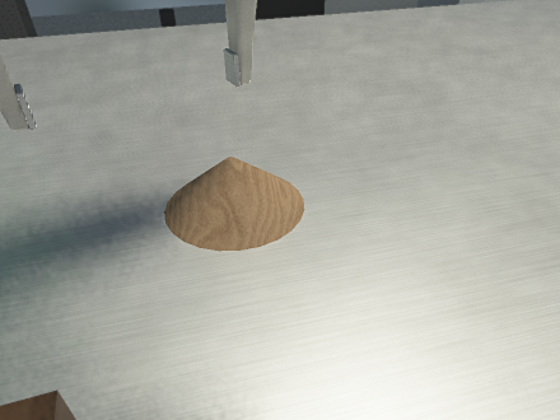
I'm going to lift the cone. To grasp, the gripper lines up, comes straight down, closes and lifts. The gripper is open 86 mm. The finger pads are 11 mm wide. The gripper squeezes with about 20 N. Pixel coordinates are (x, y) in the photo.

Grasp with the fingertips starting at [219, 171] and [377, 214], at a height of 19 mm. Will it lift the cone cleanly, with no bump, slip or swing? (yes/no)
no
